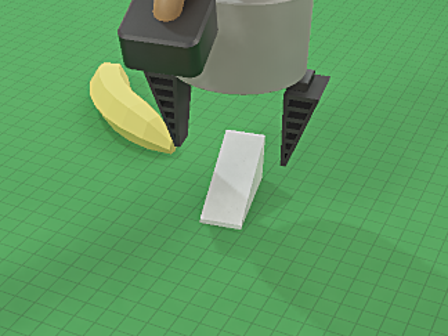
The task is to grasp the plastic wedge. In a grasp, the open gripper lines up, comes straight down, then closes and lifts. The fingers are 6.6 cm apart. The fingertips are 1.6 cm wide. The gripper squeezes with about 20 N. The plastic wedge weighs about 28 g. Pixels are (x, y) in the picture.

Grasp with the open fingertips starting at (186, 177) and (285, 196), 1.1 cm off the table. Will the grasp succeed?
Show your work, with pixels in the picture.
Way in: clear.
The fingers overlap it by 1.0 cm from their tips.
Width at the pads: 2.6 cm
Once gripped, the pads press on it head-on.
Weight: about 28 g
Center of mass: (236, 177), 1.0 cm horizontally from the middle of where it's gripped
The pads can hold that.
Answer: Yes.
